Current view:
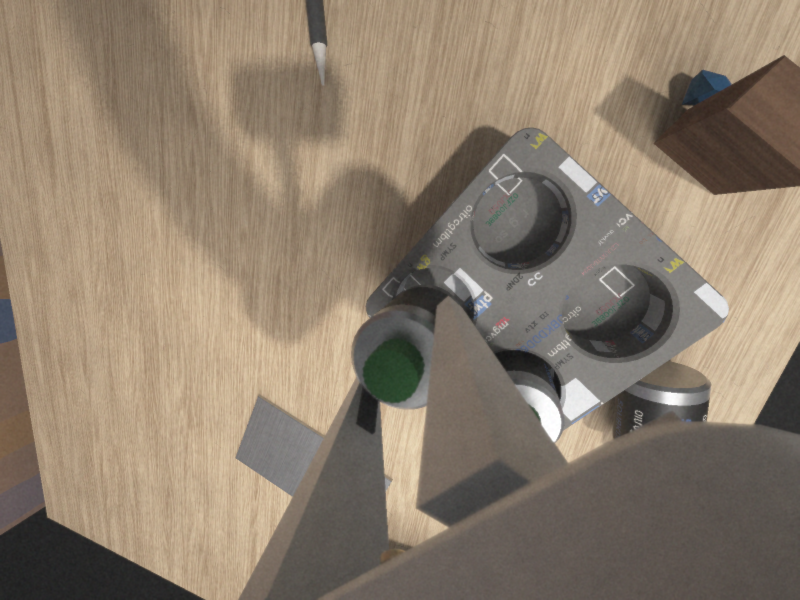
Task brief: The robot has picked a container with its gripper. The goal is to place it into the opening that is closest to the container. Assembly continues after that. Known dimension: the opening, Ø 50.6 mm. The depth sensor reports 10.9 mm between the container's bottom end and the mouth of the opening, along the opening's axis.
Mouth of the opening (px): (430,310)
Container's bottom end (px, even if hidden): (427,321)
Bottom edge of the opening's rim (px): (430,350)
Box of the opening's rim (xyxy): [390, 268, 473, 350]
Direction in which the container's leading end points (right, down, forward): [0.27, -0.23, 0.93]
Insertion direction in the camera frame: [0.27, -0.23, 0.93]
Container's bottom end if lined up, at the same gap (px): (427,315)
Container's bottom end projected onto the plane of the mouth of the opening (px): (430,316)
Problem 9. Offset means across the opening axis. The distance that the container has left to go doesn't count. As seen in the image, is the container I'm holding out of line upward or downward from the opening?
downward
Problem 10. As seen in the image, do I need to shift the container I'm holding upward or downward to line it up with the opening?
upward
